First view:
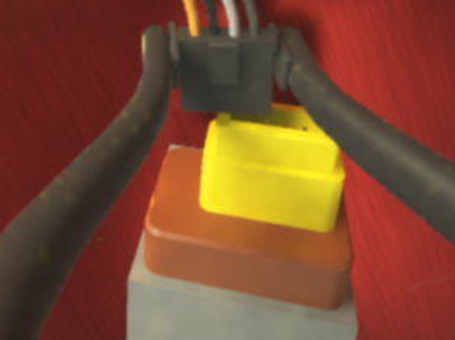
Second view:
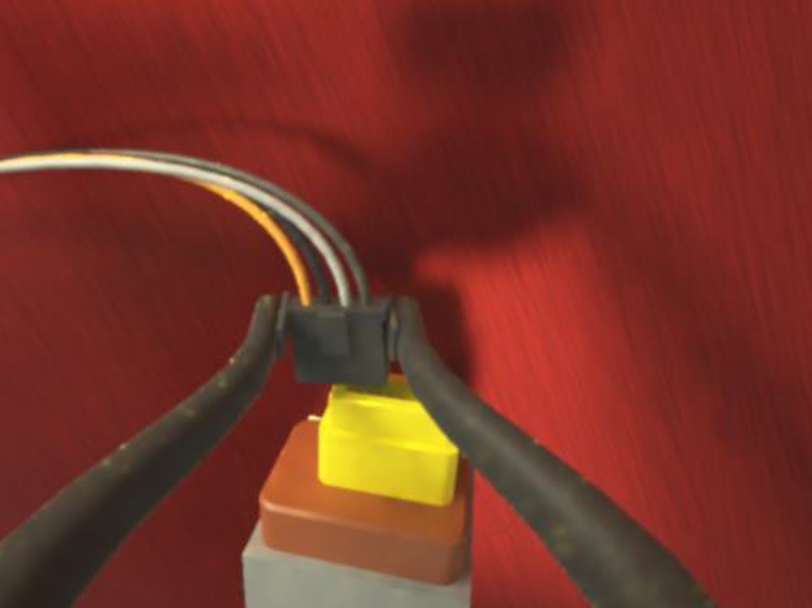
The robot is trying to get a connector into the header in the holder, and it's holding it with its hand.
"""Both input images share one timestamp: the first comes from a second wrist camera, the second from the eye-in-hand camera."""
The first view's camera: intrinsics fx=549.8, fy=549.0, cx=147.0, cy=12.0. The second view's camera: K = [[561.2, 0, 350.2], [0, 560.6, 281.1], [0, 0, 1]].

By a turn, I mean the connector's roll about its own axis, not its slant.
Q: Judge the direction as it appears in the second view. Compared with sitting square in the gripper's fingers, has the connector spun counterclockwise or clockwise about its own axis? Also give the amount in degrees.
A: 13° clockwise
